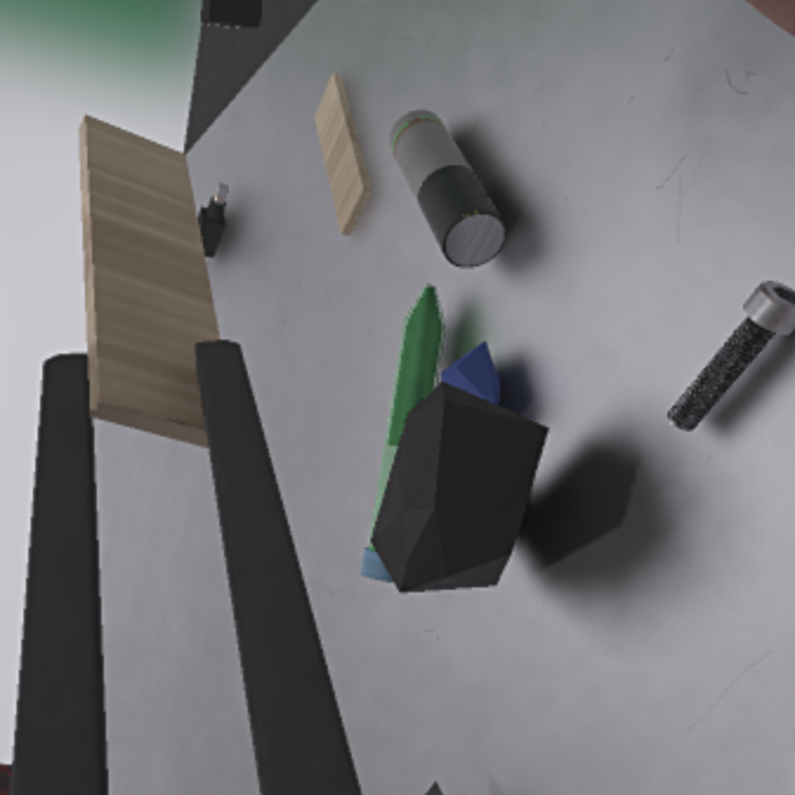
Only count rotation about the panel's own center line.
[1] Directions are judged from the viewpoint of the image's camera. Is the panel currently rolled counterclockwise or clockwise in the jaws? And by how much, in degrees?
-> clockwise, 28°
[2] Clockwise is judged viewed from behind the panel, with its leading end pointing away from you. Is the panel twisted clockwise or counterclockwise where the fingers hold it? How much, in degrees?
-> clockwise, 28°
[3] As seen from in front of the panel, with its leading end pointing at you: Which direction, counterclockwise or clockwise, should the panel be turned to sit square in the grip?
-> clockwise
